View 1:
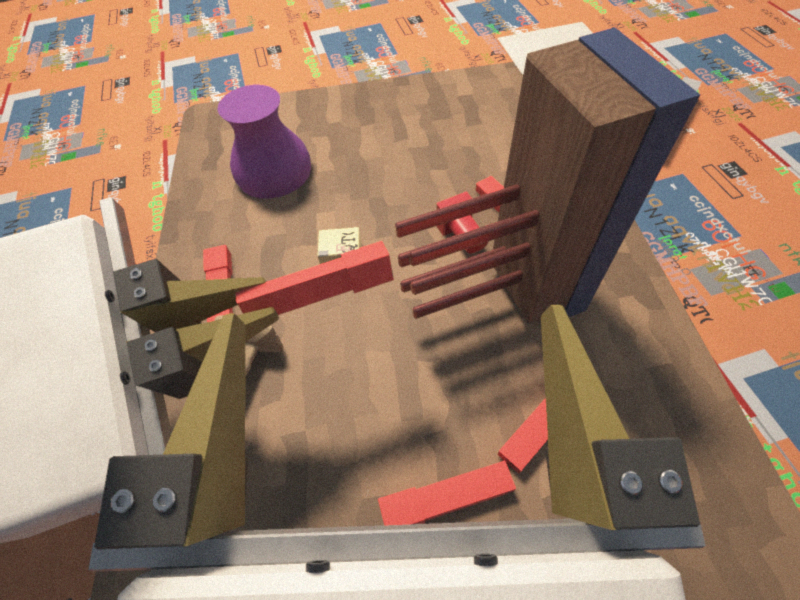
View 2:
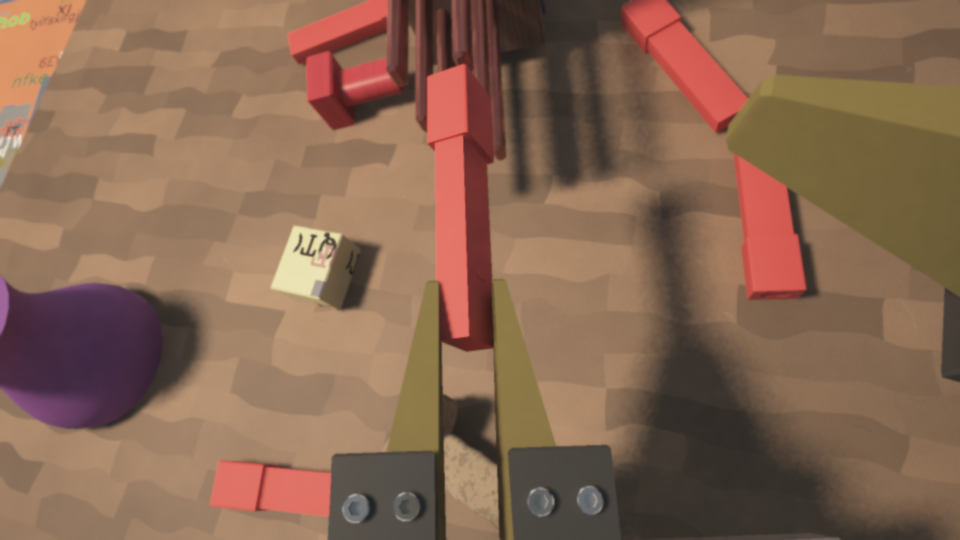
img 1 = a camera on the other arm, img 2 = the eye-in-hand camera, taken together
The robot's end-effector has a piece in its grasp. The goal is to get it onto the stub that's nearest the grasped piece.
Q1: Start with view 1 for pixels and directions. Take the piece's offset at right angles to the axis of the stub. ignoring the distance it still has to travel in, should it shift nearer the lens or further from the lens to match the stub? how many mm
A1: further from the lens, 3.4 mm
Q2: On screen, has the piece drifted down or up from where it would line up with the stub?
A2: Up
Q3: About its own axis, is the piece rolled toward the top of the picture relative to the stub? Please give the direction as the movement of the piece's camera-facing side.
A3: Yes
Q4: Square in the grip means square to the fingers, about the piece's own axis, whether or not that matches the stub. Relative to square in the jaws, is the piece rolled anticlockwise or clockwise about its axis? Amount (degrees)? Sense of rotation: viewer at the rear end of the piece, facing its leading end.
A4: Anticlockwise, 26°
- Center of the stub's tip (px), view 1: (409, 259)
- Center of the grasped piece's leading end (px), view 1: (388, 260)
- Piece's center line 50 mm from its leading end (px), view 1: (277, 297)
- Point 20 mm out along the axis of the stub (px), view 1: (367, 273)
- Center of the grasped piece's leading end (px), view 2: (460, 87)
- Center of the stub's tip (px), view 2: (463, 65)
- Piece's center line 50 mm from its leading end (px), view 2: (465, 276)
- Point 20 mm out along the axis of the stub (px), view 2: (465, 131)
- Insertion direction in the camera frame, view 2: [-0.03, -0.94, 0.34]
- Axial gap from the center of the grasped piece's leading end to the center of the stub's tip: 10.0 mm
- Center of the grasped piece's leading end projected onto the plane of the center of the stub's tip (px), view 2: (459, 55)
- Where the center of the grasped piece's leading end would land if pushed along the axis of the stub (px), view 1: (409, 253)
